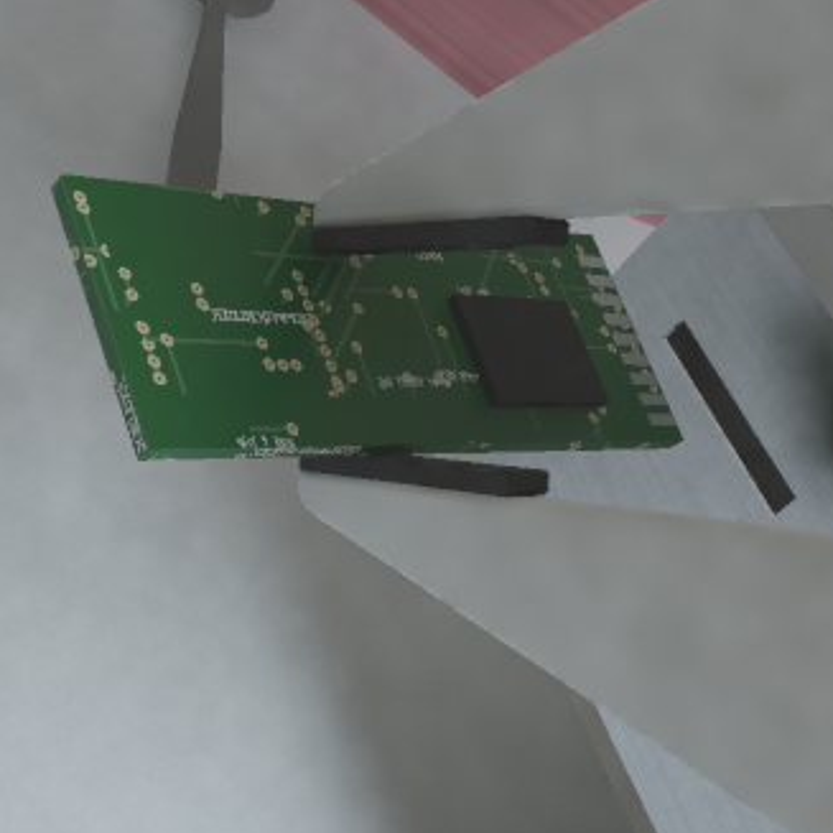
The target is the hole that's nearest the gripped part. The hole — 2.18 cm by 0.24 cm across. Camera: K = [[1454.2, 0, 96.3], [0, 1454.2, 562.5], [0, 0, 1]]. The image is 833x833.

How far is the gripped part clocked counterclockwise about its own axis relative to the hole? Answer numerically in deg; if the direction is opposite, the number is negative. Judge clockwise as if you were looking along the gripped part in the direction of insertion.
-12
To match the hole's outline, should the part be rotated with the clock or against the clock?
against
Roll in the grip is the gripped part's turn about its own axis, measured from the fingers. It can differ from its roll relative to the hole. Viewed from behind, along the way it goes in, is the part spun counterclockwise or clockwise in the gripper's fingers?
counterclockwise
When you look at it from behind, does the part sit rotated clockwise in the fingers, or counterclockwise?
counterclockwise
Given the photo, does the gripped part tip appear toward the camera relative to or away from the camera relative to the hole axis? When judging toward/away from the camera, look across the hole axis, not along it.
Away
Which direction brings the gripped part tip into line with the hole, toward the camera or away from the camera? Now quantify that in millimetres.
Toward, 3 mm
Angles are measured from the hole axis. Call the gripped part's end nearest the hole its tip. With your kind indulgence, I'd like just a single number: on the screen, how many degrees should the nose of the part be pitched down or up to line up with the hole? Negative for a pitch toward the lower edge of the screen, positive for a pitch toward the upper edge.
-6°
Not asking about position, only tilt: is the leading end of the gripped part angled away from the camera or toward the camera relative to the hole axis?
Away
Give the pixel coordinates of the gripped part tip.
[631, 339]
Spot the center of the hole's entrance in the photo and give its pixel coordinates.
[725, 413]
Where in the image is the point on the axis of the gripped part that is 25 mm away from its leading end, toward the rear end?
[441, 330]
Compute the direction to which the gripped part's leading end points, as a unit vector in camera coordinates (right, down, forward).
[0.82, -0.06, 0.58]
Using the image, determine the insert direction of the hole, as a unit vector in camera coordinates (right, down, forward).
[0.87, 0.09, 0.48]
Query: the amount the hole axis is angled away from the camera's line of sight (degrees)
39°
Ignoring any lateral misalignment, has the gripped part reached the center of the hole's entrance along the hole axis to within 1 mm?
No
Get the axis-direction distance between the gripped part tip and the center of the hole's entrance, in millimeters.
11 mm
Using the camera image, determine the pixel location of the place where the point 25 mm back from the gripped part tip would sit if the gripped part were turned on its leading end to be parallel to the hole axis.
[417, 288]
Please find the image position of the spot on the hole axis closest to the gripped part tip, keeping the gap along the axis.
[640, 395]
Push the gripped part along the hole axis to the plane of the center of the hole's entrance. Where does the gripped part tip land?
[716, 360]
